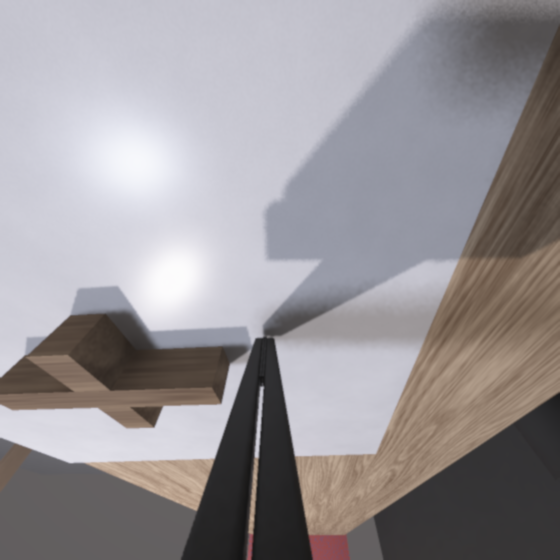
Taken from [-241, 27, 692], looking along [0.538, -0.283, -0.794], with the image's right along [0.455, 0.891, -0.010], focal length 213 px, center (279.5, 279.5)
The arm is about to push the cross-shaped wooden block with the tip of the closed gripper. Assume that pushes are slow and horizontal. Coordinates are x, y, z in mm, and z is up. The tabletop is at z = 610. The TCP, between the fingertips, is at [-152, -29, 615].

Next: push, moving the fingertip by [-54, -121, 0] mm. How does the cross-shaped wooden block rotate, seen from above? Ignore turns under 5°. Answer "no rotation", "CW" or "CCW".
CCW

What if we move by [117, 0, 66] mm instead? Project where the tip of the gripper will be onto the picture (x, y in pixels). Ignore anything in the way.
[349, 530]

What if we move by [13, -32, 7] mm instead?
[230, 377]
